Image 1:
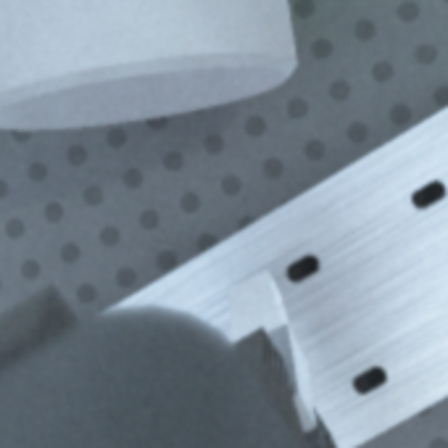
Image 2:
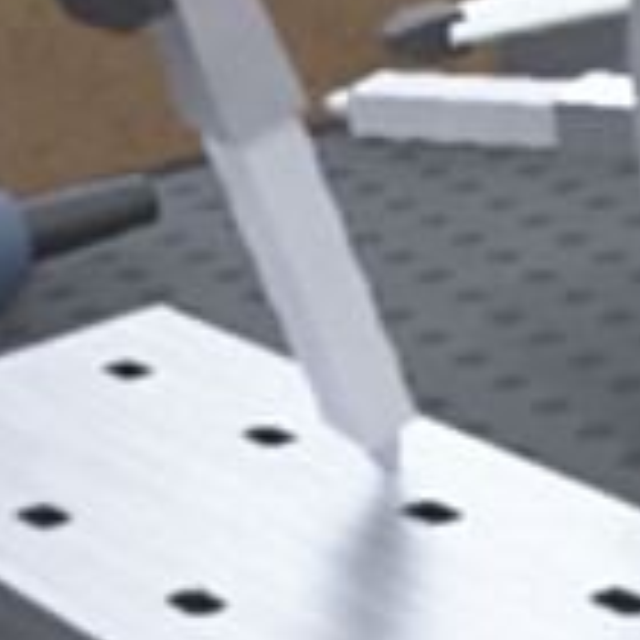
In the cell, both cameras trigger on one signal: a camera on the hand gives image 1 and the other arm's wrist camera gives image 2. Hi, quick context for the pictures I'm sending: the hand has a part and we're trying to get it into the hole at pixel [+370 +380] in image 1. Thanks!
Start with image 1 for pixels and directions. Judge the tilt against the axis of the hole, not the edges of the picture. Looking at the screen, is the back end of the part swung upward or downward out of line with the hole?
downward
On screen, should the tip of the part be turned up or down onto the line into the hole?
down
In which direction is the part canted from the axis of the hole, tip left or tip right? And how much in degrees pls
Left, 8.2 degrees
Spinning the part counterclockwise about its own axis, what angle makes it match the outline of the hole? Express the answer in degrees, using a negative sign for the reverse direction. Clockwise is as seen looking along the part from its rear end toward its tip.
+6.0
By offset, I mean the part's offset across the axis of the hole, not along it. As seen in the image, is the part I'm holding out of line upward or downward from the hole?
upward
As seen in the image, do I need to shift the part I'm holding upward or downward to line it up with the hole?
downward
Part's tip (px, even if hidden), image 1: (251, 284)
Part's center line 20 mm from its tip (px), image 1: (258, 316)
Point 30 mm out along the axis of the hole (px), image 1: (377, 410)
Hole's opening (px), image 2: (196, 602)
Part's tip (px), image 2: (391, 471)
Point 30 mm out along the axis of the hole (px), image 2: (146, 296)
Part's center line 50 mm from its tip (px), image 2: (209, 26)
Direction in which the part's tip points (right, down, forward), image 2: [0.33, 0.73, 0.59]
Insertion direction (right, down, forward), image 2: [0.11, 0.86, 0.49]
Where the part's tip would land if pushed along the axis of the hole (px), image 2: (391, 475)
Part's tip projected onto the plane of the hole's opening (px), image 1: (251, 284)
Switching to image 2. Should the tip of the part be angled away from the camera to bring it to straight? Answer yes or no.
no
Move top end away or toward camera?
away
